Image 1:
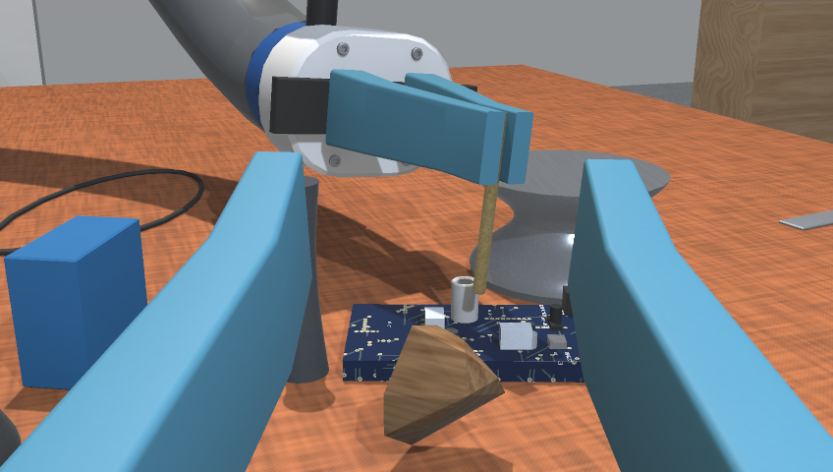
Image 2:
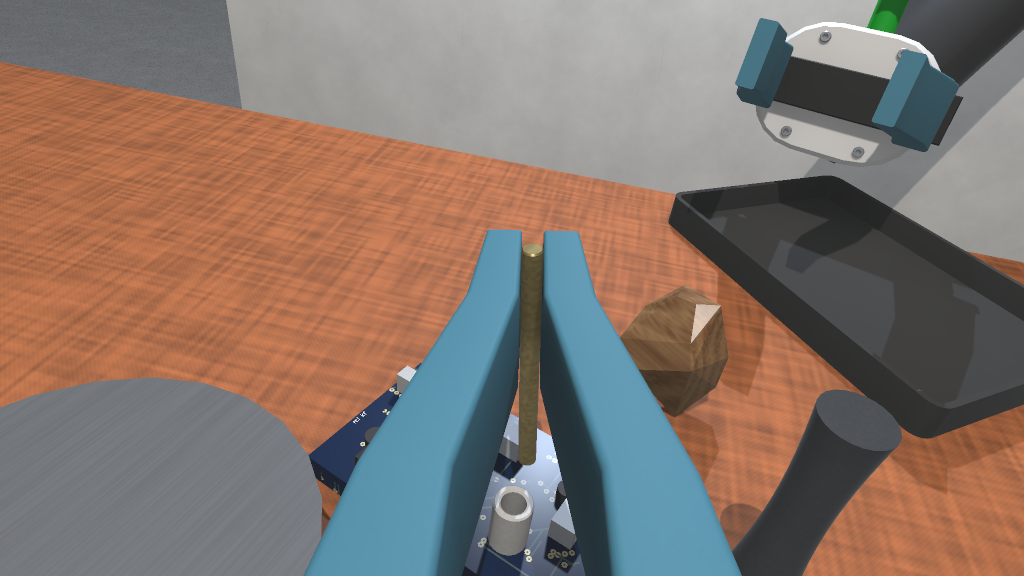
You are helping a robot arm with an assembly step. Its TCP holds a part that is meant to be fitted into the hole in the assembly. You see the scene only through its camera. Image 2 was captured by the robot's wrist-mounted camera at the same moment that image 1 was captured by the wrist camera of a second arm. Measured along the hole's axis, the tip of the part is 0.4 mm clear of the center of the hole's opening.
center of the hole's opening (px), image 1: (465, 280)
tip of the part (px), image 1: (478, 292)
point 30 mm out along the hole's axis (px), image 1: (467, 200)
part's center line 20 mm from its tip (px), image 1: (485, 236)
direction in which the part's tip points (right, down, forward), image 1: [-0.09, 0.96, 0.26]
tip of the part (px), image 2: (527, 459)
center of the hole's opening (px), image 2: (514, 502)
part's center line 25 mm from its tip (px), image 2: (528, 388)
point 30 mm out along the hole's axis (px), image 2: (529, 414)
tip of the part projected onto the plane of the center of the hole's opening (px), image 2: (526, 460)
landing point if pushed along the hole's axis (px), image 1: (478, 293)

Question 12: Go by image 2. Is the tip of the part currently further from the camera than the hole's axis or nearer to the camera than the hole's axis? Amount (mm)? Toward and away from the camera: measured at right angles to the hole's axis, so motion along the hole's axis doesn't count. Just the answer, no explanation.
12.9 mm further

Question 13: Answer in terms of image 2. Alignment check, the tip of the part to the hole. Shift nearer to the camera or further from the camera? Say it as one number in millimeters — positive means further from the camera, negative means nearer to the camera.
-12.9

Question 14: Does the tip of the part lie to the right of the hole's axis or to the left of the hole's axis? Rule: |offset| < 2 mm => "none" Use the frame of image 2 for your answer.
none

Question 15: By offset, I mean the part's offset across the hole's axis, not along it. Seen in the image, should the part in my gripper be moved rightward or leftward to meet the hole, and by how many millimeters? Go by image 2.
Leftward, 1.3 mm

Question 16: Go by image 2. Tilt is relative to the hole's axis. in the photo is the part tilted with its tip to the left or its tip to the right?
right

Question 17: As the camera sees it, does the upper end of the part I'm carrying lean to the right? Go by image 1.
Yes

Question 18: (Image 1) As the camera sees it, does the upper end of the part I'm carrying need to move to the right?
No
